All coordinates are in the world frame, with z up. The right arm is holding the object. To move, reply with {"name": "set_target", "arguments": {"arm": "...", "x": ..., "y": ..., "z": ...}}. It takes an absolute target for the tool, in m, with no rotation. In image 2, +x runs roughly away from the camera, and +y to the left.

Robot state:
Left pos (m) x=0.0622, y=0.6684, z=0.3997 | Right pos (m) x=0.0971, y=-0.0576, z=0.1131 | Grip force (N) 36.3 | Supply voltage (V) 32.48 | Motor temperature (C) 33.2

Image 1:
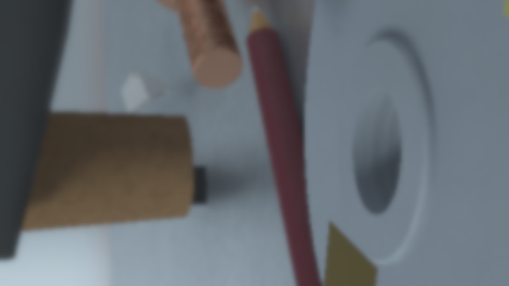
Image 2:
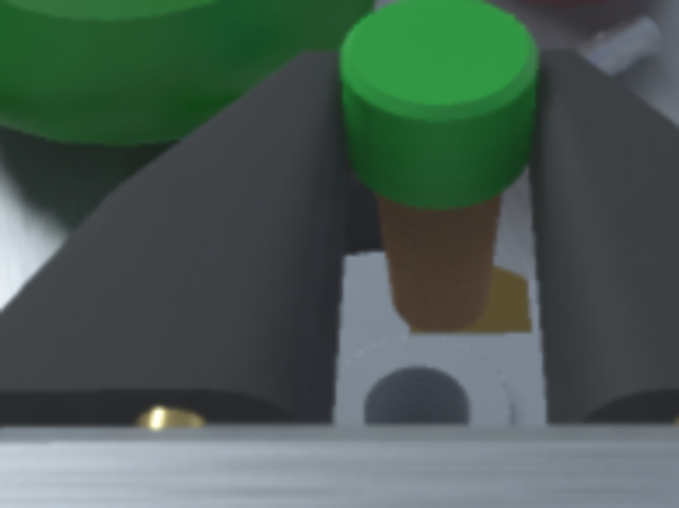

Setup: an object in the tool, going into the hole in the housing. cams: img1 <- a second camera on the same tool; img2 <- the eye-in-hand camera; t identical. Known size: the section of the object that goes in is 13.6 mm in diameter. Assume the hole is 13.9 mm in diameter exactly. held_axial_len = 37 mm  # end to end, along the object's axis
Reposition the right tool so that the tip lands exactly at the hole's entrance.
{"name": "set_target", "arguments": {"arm": "right", "x": 0.0948, "y": -0.0549, "z": 0.0926}}
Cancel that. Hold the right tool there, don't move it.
{"name": "set_target", "arguments": {"arm": "right", "x": 0.0971, "y": -0.0576, "z": 0.1131}}
